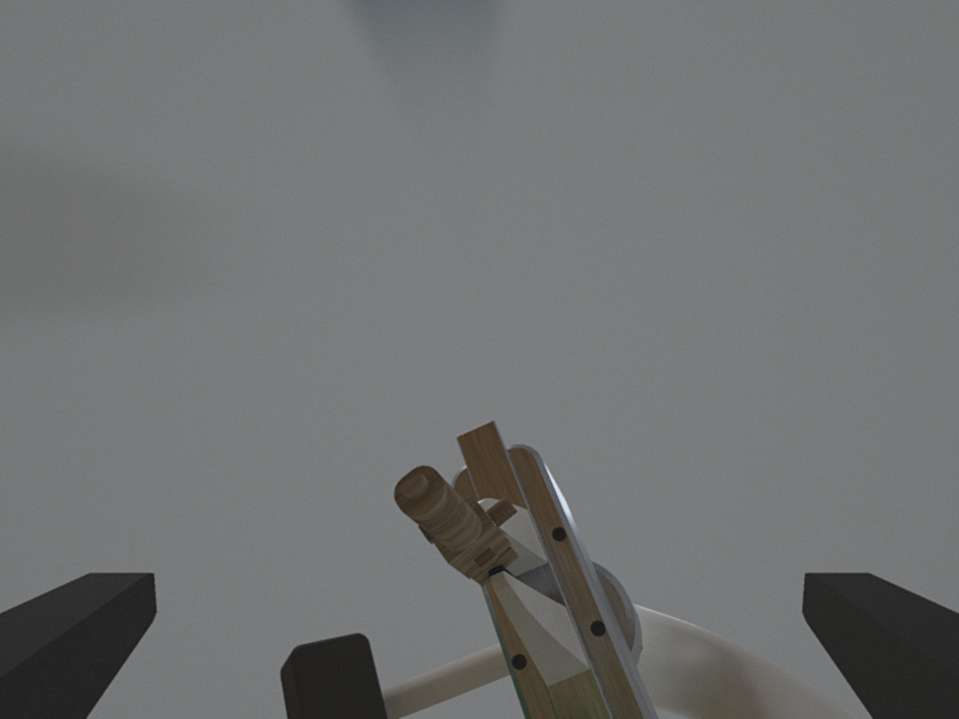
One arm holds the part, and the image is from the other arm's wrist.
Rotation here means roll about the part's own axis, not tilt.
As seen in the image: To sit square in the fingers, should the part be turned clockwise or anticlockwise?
Clockwise

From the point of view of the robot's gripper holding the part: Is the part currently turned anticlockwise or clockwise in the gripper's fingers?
Clockwise
